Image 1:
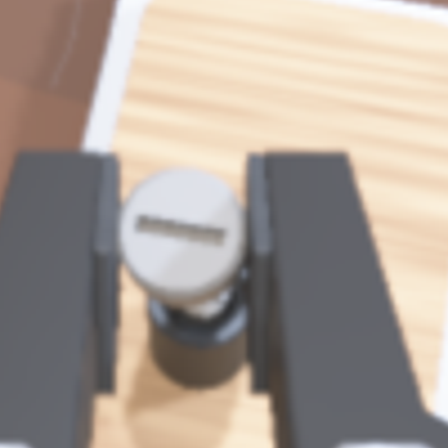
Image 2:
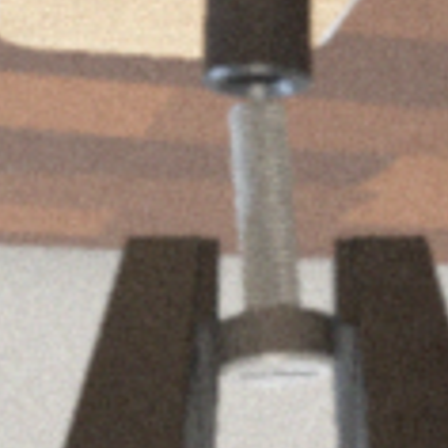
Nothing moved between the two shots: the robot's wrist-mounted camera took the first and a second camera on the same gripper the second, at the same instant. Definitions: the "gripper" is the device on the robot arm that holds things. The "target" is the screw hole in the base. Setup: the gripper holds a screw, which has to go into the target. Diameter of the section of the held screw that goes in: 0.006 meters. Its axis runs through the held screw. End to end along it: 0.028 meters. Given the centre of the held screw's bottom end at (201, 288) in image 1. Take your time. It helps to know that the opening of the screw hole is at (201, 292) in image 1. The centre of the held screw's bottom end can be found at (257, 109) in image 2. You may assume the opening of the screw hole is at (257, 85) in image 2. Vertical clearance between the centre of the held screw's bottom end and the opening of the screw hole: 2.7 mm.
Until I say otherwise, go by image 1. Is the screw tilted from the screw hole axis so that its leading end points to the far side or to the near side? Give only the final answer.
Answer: Far side

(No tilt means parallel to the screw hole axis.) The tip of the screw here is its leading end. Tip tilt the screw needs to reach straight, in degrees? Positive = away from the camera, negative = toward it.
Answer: -8.4°
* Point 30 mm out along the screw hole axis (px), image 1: (205, 183)

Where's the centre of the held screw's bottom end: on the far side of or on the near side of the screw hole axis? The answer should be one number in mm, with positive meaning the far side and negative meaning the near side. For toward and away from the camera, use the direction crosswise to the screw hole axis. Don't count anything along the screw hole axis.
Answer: 0
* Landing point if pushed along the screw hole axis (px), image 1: (201, 296)
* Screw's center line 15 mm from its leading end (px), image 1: (191, 259)
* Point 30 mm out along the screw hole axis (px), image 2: (256, 375)

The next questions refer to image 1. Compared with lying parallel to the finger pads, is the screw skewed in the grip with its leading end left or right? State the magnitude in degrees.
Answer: Right, 4.4 degrees
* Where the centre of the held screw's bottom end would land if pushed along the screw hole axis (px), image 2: (257, 84)

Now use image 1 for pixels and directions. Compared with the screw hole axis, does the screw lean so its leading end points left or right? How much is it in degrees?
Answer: Right, 4.1 degrees

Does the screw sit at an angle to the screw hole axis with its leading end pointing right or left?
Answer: Right
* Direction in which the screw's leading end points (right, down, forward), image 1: [0.08, 0.32, 0.95]

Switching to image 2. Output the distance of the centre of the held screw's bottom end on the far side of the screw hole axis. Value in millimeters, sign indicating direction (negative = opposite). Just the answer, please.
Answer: 0
